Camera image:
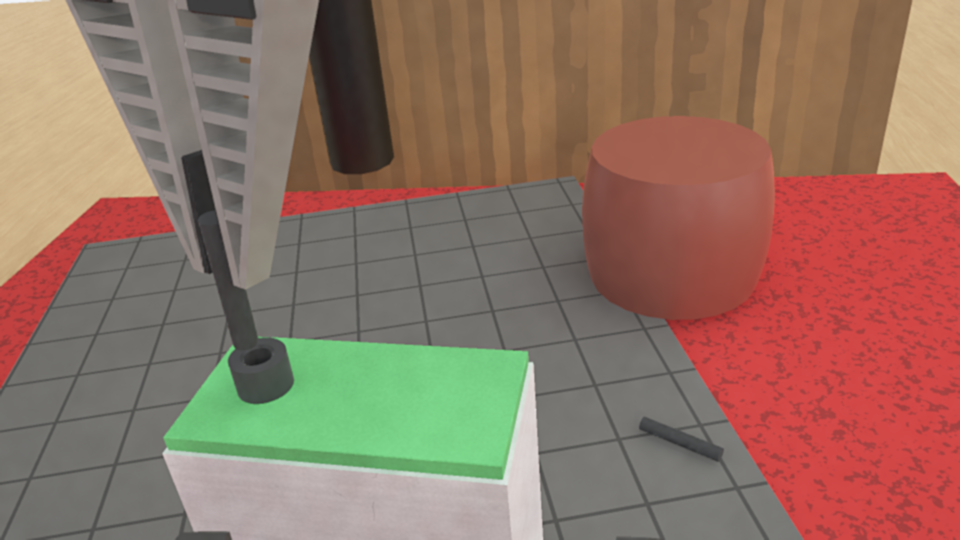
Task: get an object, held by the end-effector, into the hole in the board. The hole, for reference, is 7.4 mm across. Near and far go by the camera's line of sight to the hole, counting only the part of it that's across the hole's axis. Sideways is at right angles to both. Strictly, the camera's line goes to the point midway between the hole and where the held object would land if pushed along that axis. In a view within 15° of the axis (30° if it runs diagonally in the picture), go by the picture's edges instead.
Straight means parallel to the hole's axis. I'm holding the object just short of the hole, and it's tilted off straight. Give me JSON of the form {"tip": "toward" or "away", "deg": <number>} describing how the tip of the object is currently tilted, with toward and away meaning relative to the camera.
{"tip": "away", "deg": 5}
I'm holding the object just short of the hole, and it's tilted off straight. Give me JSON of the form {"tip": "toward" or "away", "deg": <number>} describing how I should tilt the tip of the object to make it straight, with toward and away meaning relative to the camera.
{"tip": "toward", "deg": 5}
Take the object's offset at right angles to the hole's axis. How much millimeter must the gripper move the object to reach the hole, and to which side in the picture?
1.7 mm to the right
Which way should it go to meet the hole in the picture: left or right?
Right
